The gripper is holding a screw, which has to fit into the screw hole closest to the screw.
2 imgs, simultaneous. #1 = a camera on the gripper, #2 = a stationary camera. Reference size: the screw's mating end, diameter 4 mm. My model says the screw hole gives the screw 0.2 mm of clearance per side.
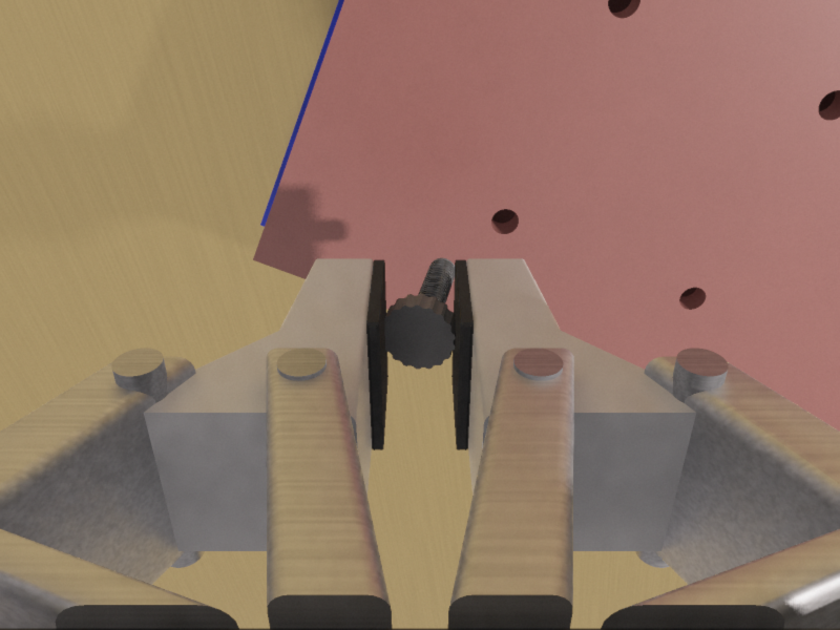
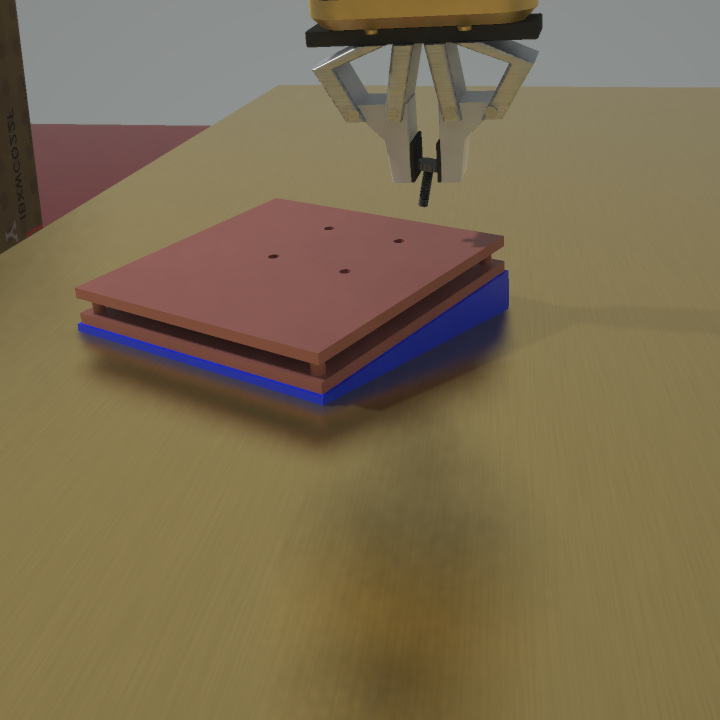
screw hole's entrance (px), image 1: (505, 221)
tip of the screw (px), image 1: (442, 269)
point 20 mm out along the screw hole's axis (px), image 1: (519, 282)
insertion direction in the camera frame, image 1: [0.00, -0.53, 0.85]
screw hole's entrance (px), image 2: (399, 241)
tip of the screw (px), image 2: (422, 205)
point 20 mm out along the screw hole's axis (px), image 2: (396, 193)
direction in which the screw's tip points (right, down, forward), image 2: [-0.12, 0.87, 0.48]
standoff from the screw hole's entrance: 14.8 mm
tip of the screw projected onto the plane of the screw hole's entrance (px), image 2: (424, 240)
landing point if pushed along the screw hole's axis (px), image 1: (440, 226)
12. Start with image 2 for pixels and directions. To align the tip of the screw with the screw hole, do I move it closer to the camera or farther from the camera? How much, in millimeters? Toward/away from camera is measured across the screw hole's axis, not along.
1.4 mm farther
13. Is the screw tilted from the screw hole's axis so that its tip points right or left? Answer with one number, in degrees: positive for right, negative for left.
-11
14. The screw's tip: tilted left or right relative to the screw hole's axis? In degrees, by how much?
11° left
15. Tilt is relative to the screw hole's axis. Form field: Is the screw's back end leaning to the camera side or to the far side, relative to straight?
The back end leans 2° to the camera side.
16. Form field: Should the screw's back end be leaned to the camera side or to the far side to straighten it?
The back end should be leaned 2° to the far side.
